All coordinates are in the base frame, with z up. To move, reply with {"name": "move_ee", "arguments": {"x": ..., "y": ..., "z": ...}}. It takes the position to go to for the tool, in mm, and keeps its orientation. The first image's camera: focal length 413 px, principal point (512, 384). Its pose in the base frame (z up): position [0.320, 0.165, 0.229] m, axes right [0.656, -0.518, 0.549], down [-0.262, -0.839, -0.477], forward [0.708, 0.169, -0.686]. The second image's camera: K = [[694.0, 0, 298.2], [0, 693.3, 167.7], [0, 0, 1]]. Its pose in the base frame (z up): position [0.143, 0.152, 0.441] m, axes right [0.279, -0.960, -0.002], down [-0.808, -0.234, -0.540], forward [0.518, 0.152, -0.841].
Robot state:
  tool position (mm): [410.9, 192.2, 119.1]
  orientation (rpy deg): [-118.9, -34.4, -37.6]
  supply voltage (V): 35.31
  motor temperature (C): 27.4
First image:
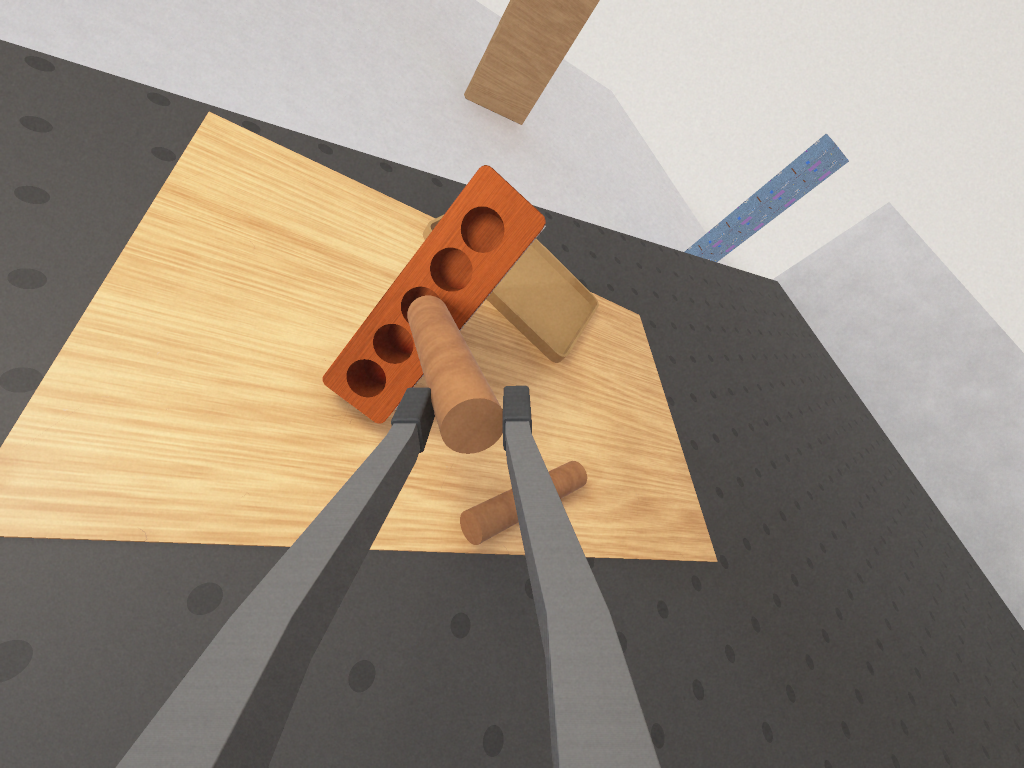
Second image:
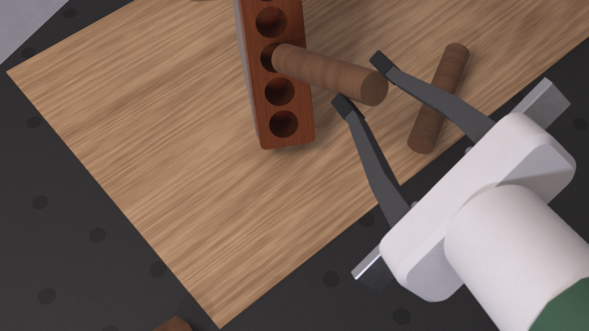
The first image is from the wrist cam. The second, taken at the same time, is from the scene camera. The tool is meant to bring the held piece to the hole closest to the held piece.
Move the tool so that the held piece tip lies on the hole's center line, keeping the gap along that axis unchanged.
{"name": "move_ee", "arguments": {"x": 408.1, "y": 196.9, "z": 118.6}}
